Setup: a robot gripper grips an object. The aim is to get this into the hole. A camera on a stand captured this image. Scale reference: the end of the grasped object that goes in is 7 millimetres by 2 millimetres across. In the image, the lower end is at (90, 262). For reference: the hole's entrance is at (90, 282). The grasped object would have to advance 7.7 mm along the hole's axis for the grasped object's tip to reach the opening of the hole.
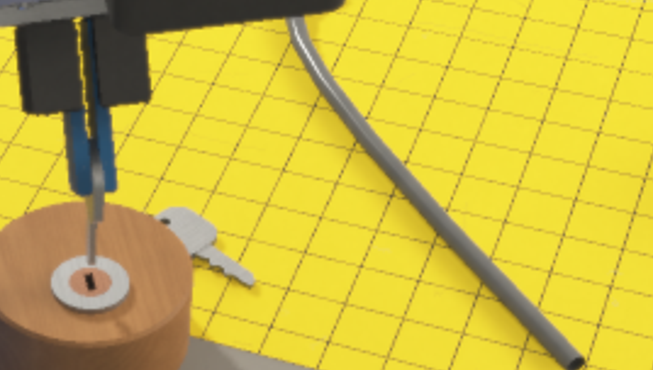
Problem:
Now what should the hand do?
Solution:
It's lined up and straight, so guide it straight in.

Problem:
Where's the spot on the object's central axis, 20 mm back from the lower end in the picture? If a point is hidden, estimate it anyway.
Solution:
(91, 213)

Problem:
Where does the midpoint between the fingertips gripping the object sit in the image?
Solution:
(93, 193)

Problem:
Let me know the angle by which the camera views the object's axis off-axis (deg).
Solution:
47

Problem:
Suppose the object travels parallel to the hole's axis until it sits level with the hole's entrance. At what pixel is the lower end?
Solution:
(89, 281)
